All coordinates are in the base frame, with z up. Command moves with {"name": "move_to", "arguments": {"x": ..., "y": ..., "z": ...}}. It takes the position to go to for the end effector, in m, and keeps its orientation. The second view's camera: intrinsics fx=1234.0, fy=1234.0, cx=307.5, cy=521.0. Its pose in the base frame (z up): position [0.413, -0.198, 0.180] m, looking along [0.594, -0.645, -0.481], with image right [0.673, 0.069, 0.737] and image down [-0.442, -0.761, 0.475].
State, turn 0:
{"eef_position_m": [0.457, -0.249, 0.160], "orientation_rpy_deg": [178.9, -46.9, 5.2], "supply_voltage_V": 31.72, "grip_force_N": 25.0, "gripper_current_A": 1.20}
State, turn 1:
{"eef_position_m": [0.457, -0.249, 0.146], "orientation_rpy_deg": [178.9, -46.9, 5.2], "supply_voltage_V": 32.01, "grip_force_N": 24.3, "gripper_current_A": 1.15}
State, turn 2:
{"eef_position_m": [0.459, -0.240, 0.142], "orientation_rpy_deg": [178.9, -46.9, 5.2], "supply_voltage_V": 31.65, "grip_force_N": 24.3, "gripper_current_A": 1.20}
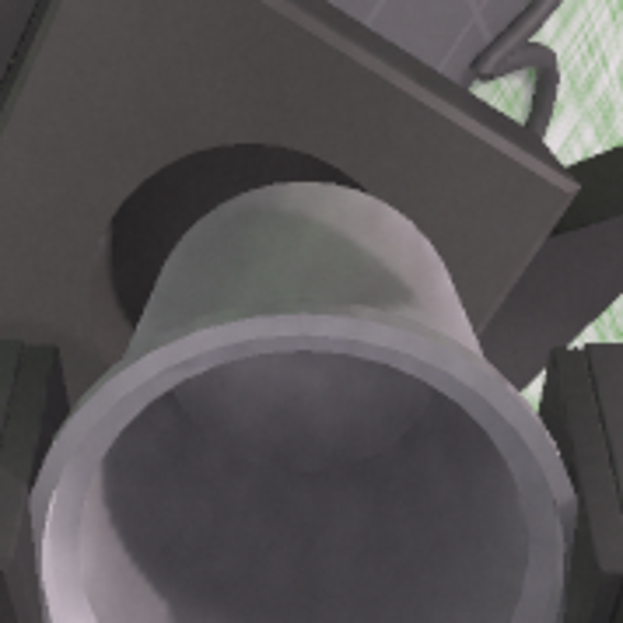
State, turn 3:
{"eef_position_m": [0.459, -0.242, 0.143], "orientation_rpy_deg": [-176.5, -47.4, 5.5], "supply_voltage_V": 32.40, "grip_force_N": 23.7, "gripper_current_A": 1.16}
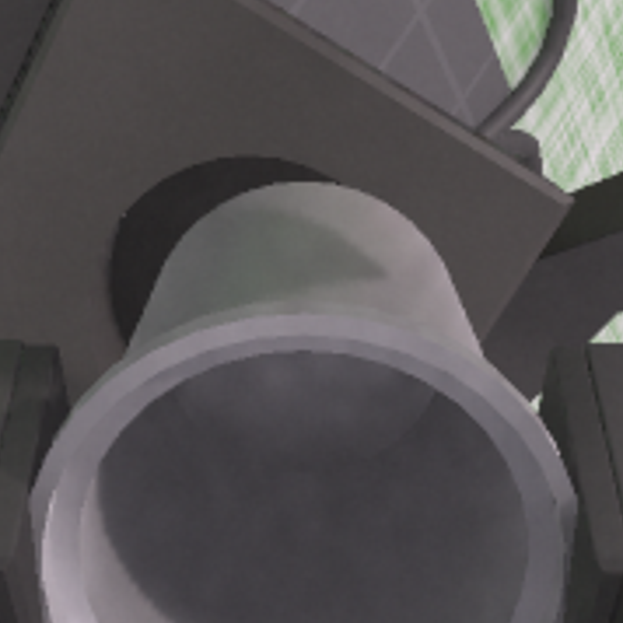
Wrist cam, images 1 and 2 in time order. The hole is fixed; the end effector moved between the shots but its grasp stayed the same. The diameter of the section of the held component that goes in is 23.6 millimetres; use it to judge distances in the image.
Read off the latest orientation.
[-176.5, -47.4, 5.5]
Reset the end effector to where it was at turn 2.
{"name": "move_to", "arguments": {"x": 0.459, "y": -0.240, "z": 0.142}}
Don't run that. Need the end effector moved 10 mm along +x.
{"name": "move_to", "arguments": {"x": 0.469, "y": -0.242, "z": 0.143}}
